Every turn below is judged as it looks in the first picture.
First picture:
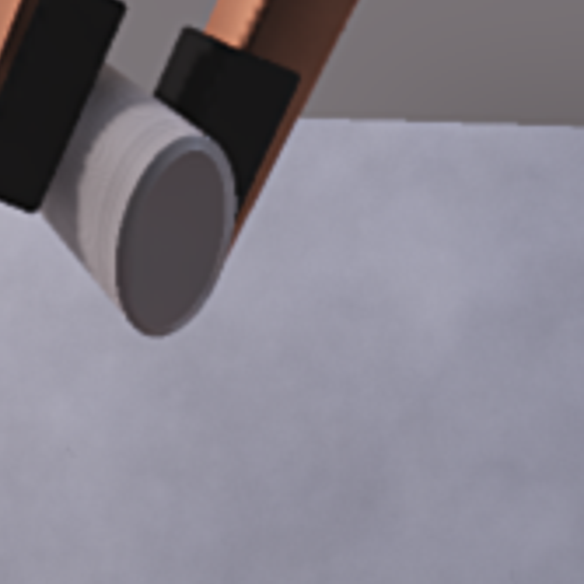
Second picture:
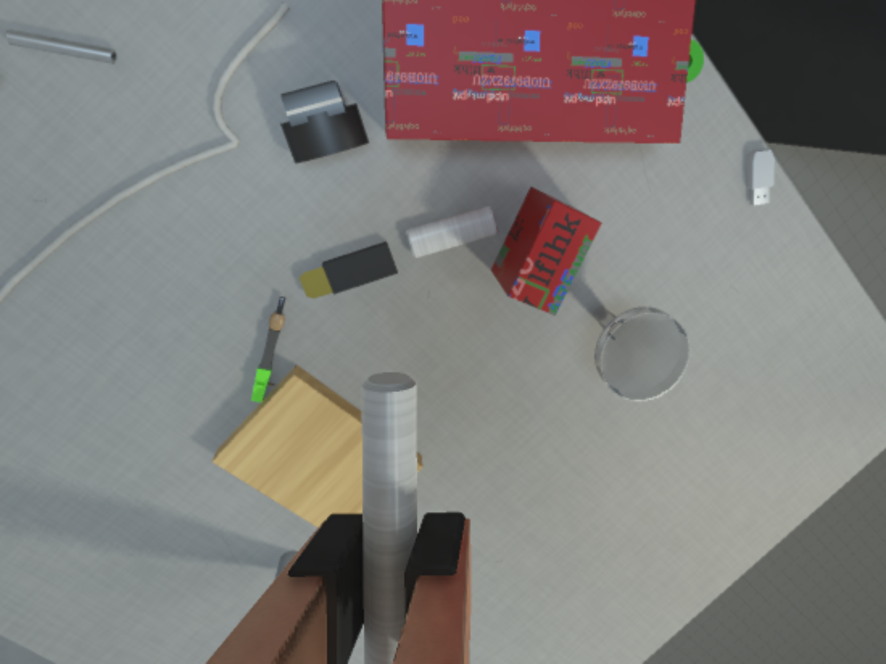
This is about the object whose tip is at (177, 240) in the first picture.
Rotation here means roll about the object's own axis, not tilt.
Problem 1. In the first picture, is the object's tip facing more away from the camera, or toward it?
Toward
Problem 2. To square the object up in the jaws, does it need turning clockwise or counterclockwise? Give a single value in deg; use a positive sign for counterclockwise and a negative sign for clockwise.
-12
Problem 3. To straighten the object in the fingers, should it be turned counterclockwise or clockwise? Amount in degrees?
12° clockwise
